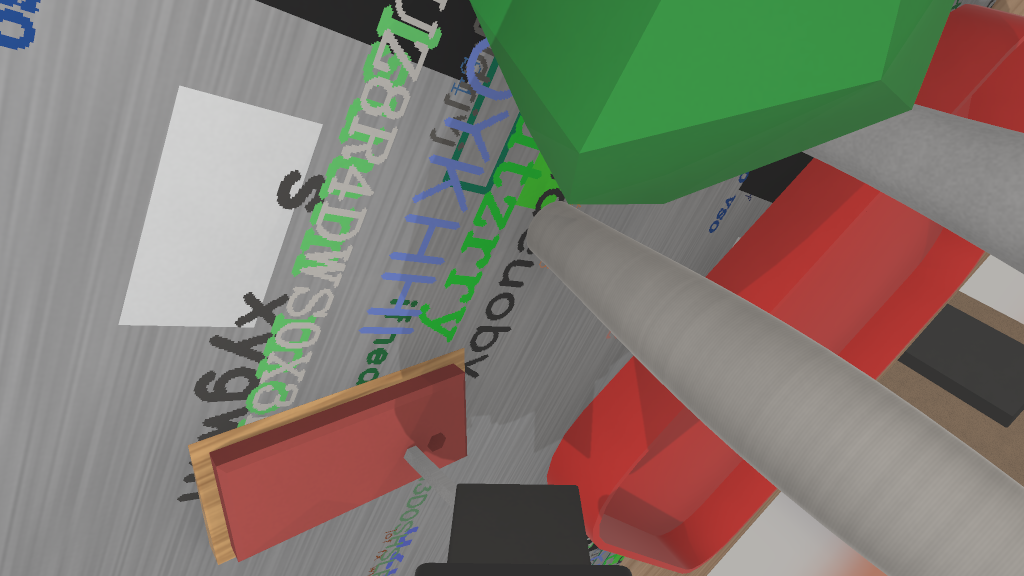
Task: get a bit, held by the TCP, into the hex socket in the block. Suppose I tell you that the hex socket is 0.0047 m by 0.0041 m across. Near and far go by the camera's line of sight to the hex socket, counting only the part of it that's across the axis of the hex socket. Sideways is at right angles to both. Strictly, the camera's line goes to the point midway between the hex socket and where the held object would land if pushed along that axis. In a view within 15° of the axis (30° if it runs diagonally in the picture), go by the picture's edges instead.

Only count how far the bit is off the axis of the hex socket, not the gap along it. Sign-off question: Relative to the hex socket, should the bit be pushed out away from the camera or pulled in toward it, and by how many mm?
Out away from the camera, 3.2 mm

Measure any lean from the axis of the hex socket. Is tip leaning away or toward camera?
away

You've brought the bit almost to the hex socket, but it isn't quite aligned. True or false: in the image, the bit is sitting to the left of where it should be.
True
